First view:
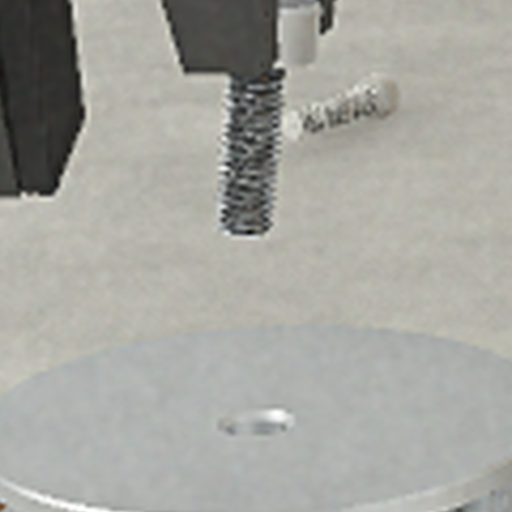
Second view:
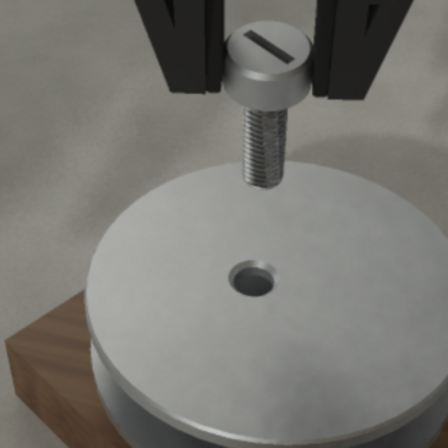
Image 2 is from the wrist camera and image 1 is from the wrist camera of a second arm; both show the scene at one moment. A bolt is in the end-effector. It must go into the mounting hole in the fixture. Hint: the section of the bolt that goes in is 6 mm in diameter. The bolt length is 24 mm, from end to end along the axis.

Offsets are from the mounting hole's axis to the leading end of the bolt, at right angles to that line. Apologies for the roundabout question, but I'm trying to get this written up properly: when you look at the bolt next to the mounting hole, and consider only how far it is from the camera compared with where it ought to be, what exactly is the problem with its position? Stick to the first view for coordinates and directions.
It's too far from the camera
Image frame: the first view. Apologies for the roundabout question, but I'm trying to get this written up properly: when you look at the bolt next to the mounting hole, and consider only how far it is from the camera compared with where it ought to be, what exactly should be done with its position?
Move it closer to the camera
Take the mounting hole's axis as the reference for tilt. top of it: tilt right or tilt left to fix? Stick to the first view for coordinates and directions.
left
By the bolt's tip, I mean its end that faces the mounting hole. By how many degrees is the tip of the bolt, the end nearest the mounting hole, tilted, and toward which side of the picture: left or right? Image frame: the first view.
8° to the left
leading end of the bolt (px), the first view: x=242, y=229
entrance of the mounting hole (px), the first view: x=256, y=422
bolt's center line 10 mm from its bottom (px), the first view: x=251, y=132
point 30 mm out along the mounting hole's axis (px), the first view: x=238, y=135
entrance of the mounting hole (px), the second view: x=254, y=278
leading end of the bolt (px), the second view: x=262, y=175
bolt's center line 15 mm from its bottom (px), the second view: x=266, y=98
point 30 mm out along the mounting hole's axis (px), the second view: x=260, y=121
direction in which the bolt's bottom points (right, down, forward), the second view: [0.01, 0.69, 0.73]
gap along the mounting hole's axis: 20.2 mm
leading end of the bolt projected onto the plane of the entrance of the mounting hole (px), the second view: x=258, y=276
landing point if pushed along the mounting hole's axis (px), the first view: x=254, y=420
